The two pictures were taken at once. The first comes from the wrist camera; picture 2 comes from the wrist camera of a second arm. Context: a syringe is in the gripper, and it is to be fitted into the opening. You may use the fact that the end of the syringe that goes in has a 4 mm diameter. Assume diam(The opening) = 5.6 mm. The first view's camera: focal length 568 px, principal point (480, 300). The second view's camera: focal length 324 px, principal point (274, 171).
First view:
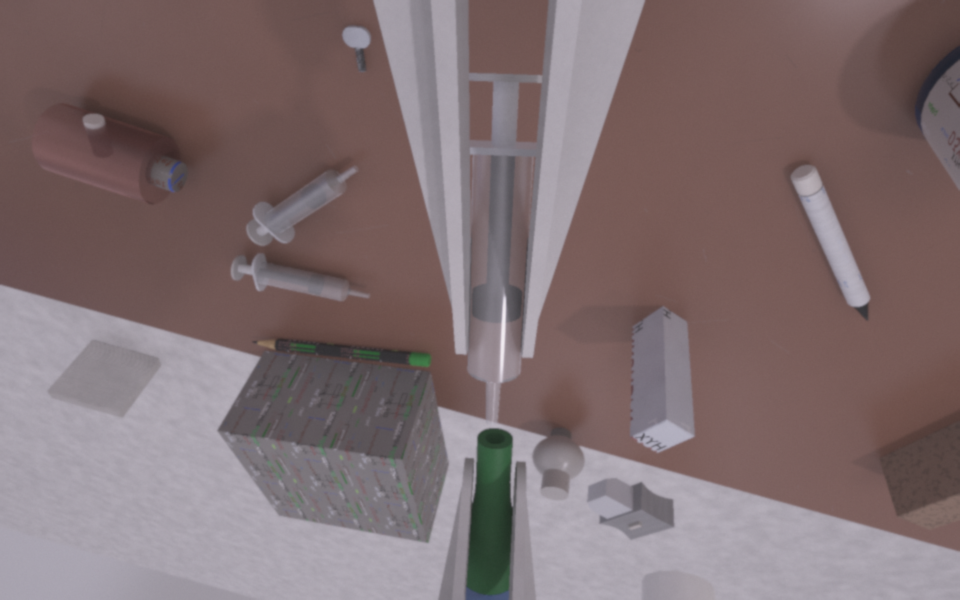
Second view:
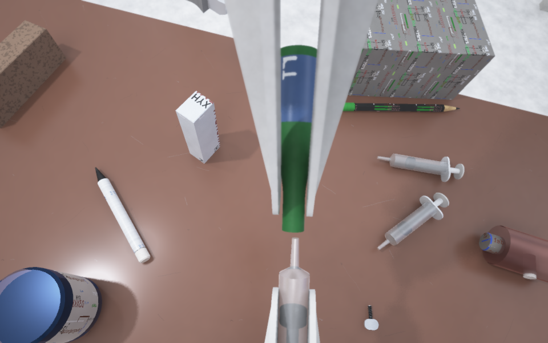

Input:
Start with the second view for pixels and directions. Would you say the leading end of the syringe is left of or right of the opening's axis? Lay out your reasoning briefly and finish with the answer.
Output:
Tip at (295, 238), opening at (293, 230)
Gap along the axis ≈ 3.9 mm
Pushed straight in, it lands at (295, 229)
Its miss has a component of 2.6 px right
Scale that way ≈ 2.2 px/mm
Offset = 2.6 / 2.2 = 1.2 mm
=> right

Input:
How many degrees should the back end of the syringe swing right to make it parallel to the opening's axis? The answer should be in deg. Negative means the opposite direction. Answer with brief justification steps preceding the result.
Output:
Tip at (295, 238)
30 mm back along its center line: (293, 303)
If it were straight, that would be at (293, 303)
The difference has a component of 0.0 px right
At about 2.18 px/mm, that's 0.0 / 2.18 = 0.0 mm
Its back end leans asin(0.0 / 30) = 0° that way
=> 0

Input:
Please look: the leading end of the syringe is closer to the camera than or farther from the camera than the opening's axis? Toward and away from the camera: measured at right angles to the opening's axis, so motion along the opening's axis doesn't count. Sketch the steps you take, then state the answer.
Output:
The second view: tip at (295, 238), opening at (293, 230)
The first view: tip at (491, 422), opening at (495, 438)
Let g be the gap along the axis, d the offset away from the second view's camera, and s the offset to the right in the second view
s ≈ 1.2 mm
In the second view it looks 3.5 mm out along the axis: 0.98 g - 0.19 d = 3.5
In the first view it looks 4.3 mm out along the axis: 0.82 g + 0.57 d = 4.3
Solving: g = 3.9 mm, d = 1.9 mm
=> farther
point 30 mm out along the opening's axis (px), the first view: (499, 339)
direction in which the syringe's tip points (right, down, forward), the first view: [-0.03, 0.93, 0.36]
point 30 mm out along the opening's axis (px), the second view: (291, 296)
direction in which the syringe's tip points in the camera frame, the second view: [0.03, -1.00, -0.02]
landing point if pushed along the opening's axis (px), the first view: (491, 434)
